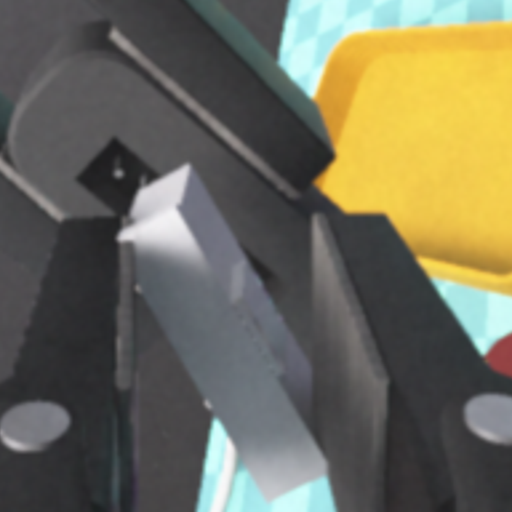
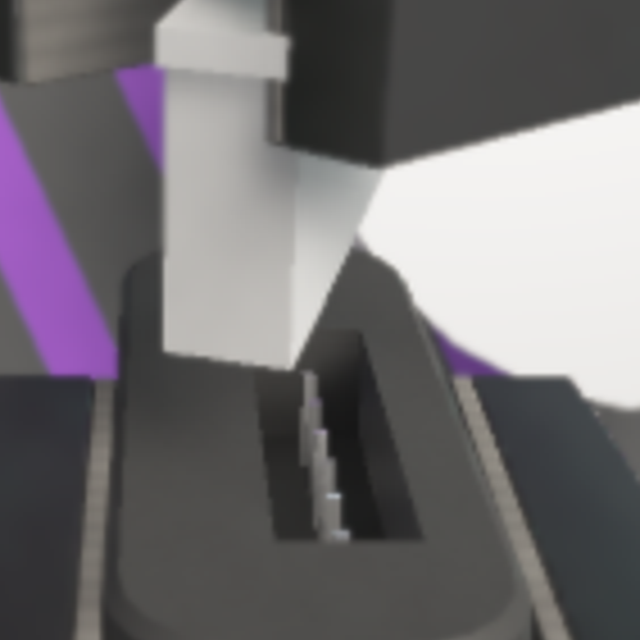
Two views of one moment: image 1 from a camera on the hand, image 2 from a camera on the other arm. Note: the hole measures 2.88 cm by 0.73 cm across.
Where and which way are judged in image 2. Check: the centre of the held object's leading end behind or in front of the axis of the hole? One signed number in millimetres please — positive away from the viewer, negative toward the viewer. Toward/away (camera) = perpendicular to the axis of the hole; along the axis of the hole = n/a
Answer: 4.9

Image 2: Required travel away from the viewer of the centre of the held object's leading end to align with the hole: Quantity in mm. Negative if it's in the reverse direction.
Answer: -4.9

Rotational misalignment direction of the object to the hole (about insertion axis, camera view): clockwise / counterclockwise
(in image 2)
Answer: clockwise

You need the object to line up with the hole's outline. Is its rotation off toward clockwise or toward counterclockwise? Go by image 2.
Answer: It's off toward clockwise.

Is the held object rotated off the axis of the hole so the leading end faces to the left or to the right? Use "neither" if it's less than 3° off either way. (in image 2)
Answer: neither

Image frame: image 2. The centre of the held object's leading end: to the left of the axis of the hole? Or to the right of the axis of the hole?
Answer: left

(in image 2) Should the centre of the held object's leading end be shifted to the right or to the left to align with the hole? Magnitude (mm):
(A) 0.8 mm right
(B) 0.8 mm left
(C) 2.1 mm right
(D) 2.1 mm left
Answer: C

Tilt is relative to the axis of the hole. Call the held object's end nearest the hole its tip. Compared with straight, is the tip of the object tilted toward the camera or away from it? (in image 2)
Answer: The tip is tilted 7.3° away from the camera.

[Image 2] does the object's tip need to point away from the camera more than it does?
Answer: no

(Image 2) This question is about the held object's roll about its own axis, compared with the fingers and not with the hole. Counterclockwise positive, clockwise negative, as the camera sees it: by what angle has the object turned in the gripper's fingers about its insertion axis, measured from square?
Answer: 29.6°

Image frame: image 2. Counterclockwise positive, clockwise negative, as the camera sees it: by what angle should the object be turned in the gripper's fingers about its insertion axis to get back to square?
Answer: -29.6°
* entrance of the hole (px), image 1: (184, 234)
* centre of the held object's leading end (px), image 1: (228, 283)
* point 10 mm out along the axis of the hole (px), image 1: (185, 273)
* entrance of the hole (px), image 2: (323, 421)
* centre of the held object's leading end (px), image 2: (289, 251)
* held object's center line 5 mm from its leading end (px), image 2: (292, 171)
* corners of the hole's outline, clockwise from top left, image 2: (247, 330), (361, 330), (424, 541), (274, 541)
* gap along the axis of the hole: 8.2 mm
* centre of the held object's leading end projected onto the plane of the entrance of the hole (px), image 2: (288, 386)
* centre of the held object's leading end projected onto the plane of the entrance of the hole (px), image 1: (224, 251)

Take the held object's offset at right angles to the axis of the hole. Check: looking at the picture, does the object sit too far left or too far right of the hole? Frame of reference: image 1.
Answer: Too far right

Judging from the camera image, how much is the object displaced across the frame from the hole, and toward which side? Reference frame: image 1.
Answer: 4.6 mm toward the right

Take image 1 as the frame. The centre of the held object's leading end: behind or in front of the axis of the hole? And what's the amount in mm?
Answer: behind, 2.6 mm

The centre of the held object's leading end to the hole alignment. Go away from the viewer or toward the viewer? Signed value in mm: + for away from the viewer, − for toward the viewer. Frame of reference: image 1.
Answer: -2.6
